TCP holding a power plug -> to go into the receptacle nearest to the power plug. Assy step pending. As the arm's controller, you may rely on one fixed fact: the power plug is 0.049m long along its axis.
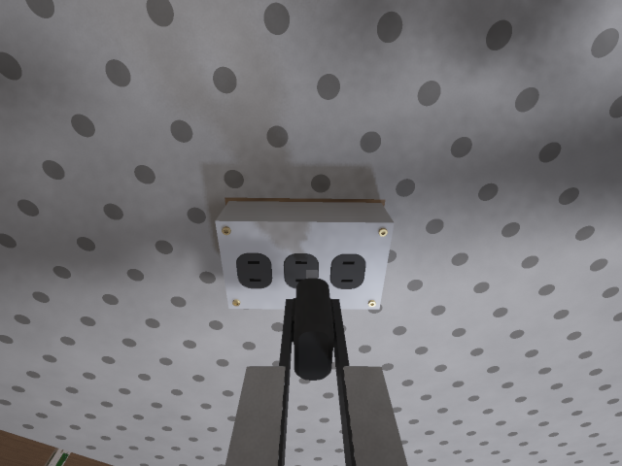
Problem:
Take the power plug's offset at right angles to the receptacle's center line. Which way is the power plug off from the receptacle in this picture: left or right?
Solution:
right
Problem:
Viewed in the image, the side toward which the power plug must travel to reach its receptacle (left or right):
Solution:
Left
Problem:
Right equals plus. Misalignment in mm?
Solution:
6.0 mm
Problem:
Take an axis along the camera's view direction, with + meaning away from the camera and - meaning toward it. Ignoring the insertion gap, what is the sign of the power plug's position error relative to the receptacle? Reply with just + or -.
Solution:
-
